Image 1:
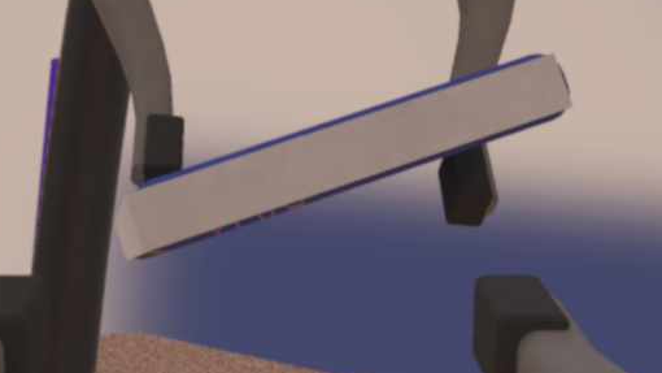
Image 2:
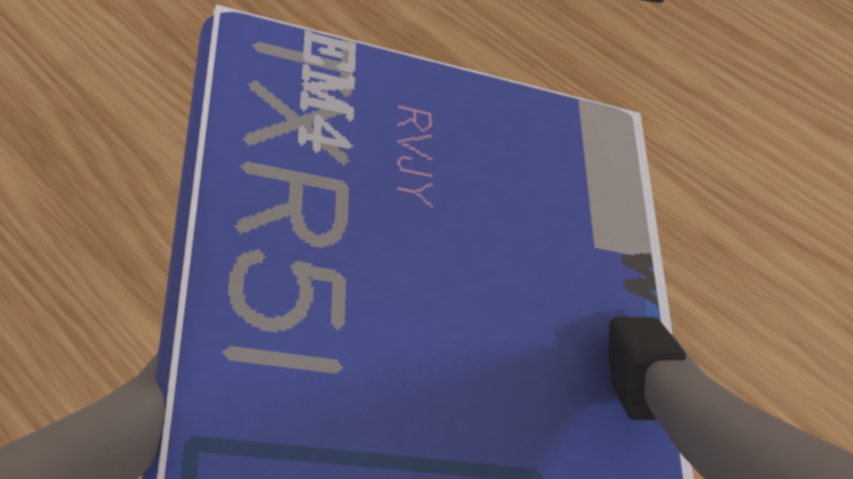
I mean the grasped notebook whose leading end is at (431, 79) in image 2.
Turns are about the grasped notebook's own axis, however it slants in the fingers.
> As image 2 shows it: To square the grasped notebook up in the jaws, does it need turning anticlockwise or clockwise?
Anticlockwise
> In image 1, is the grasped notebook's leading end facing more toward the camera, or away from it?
Toward
